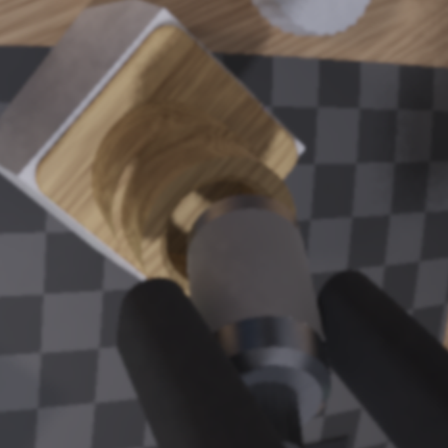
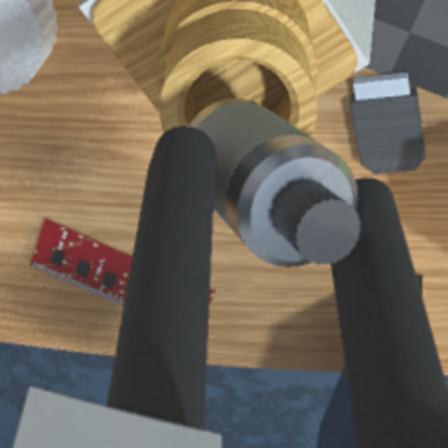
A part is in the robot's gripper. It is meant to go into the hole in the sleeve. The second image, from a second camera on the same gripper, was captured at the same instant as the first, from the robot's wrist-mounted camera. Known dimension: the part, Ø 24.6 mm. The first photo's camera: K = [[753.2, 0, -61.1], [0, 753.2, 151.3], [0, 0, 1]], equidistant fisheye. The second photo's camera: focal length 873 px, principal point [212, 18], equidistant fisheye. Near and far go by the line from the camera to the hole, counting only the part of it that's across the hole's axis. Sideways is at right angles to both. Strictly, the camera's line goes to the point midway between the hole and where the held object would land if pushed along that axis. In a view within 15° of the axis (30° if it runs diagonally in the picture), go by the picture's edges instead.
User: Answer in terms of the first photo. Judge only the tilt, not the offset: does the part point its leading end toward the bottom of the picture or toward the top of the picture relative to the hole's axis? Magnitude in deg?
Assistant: up, 22°
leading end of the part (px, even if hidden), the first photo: [242, 235]
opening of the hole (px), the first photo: [221, 237]
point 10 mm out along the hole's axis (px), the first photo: [237, 255]
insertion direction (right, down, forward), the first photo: [-0.01, -0.28, 0.96]
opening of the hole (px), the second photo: [238, 112]
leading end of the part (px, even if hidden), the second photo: [230, 147]
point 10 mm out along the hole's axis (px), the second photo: [238, 131]
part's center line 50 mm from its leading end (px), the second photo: [312, 218]
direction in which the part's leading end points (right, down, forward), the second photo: [-0.28, -0.12, 0.95]
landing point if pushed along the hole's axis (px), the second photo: [230, 127]
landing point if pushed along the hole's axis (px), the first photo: [226, 218]

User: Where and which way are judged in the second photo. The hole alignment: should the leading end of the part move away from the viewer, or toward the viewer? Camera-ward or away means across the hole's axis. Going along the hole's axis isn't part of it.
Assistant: toward
